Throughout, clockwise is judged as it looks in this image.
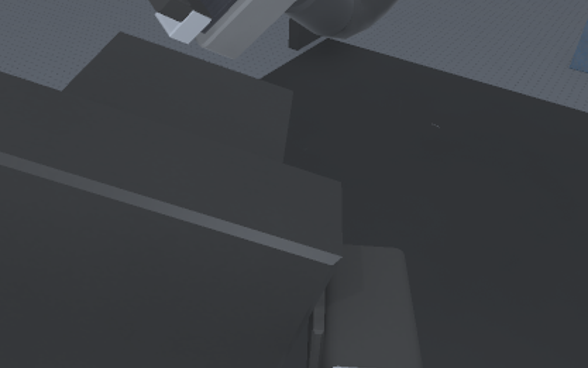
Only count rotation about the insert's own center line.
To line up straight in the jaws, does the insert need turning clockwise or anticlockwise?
Anticlockwise
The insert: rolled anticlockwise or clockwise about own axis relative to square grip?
Clockwise
